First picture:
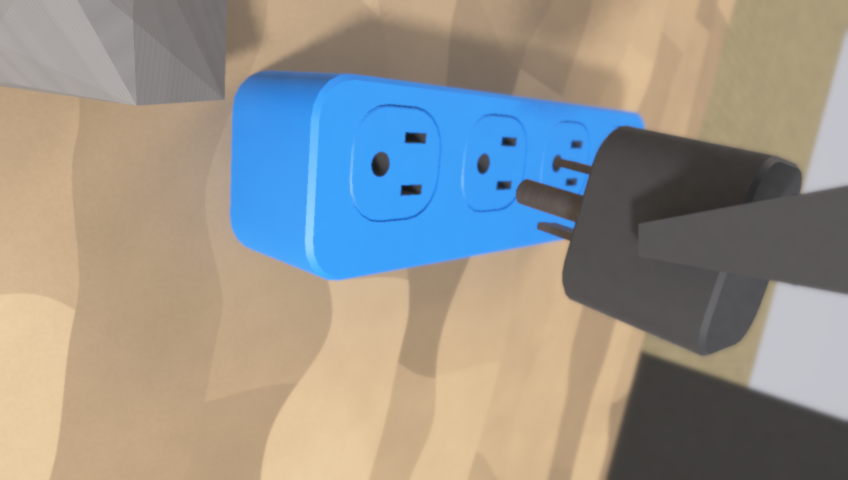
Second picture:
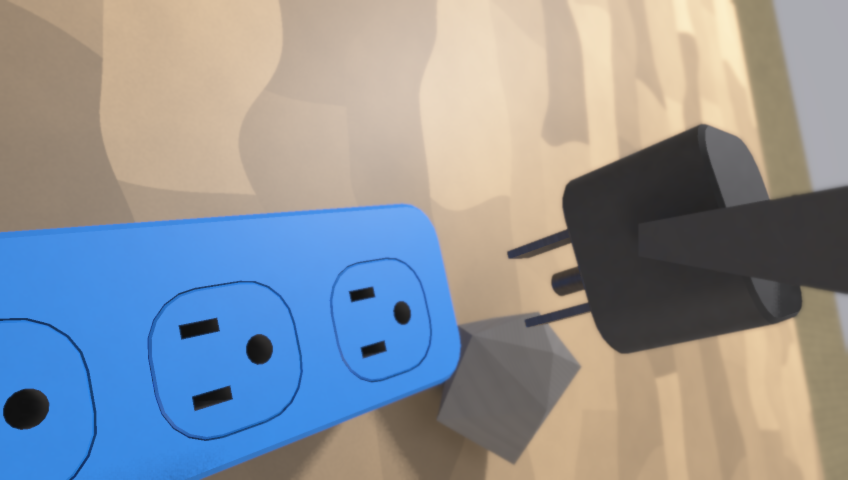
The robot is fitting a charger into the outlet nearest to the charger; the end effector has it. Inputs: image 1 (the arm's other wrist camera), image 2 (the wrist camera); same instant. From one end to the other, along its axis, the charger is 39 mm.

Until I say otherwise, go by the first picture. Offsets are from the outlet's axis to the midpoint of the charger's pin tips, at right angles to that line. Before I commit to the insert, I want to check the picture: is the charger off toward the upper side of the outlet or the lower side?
It's off toward the lower side in the picture.
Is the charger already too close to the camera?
Yes
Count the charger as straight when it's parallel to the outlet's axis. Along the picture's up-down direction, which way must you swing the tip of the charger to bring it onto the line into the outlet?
Downward
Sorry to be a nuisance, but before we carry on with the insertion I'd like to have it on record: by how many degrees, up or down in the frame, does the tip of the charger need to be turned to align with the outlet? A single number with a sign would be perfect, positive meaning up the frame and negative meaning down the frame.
-6°
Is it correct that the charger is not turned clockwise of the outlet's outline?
No
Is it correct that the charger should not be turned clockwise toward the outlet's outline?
Yes
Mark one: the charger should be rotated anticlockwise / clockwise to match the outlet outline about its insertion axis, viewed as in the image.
anticlockwise
